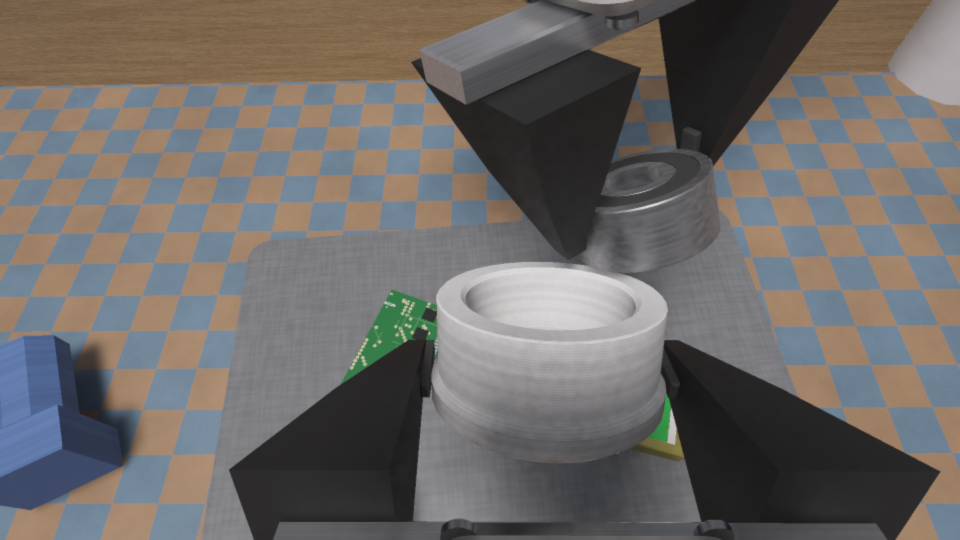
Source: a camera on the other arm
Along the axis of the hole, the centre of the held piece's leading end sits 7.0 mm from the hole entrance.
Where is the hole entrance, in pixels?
(549, 293)
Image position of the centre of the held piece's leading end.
(645, 234)
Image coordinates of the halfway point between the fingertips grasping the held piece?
(633, 214)
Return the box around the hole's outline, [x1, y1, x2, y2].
[465, 268, 635, 327]
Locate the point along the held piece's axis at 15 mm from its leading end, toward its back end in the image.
(633, 178)
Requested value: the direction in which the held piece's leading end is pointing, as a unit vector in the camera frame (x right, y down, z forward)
[0.31, 0.84, 0.44]
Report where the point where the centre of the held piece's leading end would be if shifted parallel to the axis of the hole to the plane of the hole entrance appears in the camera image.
(642, 262)
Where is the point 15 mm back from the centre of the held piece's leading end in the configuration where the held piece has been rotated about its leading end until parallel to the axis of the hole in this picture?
(651, 172)
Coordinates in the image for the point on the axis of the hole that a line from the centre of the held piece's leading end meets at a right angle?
(550, 261)
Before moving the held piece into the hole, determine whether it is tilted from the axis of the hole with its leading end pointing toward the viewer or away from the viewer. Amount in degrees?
away, 14 degrees
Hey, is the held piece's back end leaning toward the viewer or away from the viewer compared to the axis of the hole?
toward
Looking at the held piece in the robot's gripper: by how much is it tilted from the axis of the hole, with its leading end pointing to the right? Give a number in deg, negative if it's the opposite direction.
16
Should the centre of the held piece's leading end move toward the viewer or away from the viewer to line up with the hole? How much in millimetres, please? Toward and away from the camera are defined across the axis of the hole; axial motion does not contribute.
toward, 28 mm
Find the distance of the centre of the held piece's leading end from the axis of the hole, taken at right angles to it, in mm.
34 mm
